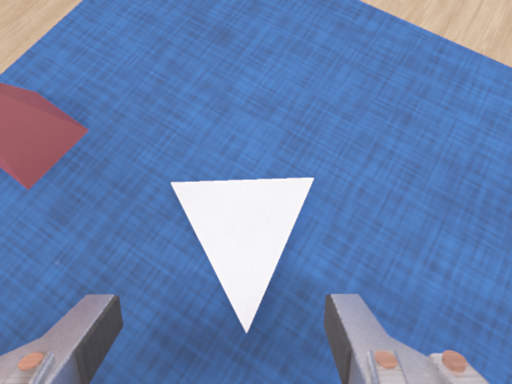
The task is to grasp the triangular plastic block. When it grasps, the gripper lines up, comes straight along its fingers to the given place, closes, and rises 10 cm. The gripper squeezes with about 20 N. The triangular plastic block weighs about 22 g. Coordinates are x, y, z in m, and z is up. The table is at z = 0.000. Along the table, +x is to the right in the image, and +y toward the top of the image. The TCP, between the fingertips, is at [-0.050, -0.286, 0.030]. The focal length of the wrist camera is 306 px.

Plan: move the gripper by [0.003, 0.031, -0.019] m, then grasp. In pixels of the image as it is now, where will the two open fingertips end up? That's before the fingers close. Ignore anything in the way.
[158, 226] and [315, 226]

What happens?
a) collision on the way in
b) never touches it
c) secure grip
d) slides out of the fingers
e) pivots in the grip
d
